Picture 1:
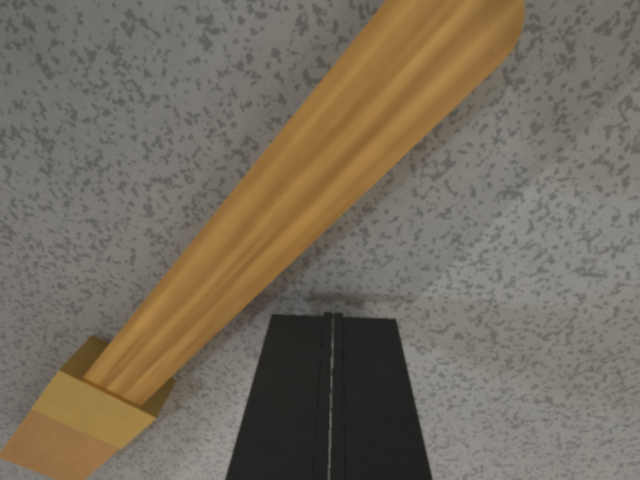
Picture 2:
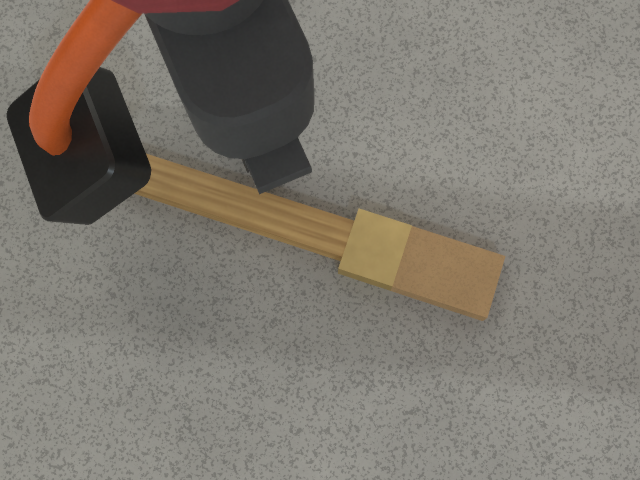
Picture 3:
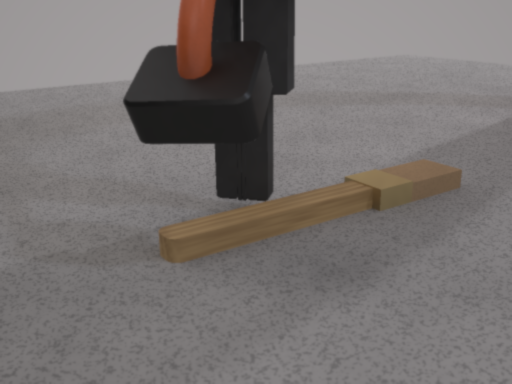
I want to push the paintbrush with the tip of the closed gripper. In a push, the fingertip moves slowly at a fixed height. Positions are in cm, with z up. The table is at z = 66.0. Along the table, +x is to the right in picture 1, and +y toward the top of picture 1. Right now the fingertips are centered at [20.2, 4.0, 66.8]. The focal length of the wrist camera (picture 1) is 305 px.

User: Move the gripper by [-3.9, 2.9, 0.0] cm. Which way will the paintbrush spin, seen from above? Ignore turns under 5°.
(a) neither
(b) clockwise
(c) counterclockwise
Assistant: c

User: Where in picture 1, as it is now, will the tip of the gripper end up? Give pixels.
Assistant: [154, 228]

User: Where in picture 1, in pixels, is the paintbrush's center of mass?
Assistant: [146, 350]

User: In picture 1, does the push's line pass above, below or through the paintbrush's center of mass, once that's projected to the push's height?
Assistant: Above it

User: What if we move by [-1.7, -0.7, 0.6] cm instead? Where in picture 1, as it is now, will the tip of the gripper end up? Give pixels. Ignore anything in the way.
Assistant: [263, 366]

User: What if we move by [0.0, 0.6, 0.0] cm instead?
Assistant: [332, 315]
